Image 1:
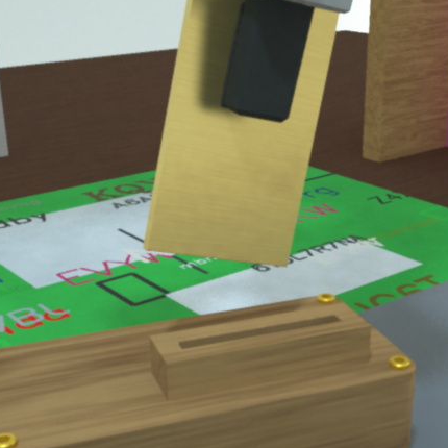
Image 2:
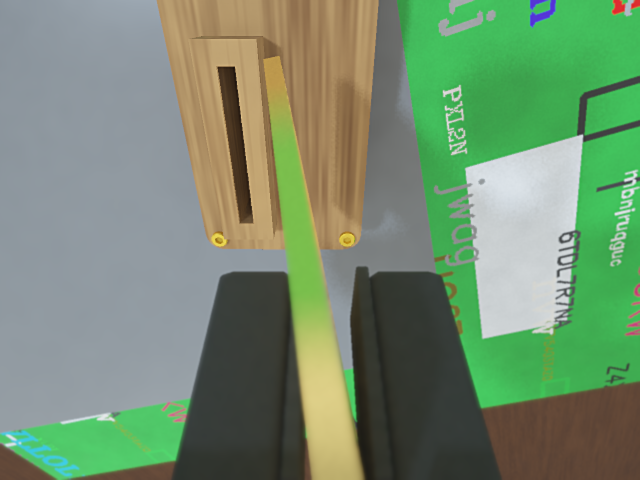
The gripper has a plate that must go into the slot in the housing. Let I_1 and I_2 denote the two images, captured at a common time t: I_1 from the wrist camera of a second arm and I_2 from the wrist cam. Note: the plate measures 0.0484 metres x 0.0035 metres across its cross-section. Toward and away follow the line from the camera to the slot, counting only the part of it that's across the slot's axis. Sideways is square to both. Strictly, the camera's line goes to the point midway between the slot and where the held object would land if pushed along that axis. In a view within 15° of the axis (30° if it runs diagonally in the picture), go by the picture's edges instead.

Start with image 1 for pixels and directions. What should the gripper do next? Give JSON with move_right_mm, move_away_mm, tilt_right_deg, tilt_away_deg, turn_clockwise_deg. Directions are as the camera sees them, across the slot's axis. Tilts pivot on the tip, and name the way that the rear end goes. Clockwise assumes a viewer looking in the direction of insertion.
{"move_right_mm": 12.6, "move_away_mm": -15.3, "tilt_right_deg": -12, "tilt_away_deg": -14, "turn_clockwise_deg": 9}

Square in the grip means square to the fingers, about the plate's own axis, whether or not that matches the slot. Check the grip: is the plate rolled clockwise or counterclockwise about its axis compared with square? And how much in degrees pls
Counterclockwise, 7 deg
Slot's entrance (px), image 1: [261, 330]
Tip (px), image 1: [218, 258]
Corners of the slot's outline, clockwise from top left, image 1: [177, 341], [334, 314], [341, 320], [182, 348]
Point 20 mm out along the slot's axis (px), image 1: [261, 267]
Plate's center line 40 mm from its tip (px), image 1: [243, 125]
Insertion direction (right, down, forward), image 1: [0.00, 0.91, 0.41]
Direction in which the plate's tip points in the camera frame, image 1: [-0.20, 0.97, 0.17]
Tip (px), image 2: [293, 152]
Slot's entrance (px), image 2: [237, 154]
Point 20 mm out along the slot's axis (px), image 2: [222, 180]
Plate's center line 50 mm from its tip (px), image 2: [323, 326]
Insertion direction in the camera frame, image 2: [0.00, -0.55, 0.84]
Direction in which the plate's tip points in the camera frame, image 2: [-0.15, -0.75, 0.65]
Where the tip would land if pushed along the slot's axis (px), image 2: [296, 133]
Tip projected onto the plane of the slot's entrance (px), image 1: [219, 309]
